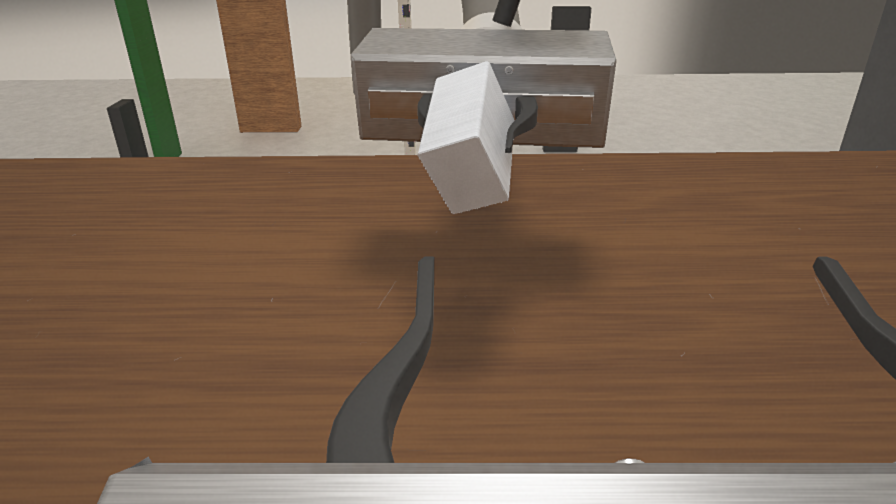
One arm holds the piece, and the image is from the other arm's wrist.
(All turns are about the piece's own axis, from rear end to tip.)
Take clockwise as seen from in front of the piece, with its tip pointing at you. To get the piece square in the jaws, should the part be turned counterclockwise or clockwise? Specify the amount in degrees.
clockwise, 22°

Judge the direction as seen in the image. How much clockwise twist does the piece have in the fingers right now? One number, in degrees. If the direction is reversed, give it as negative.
-22
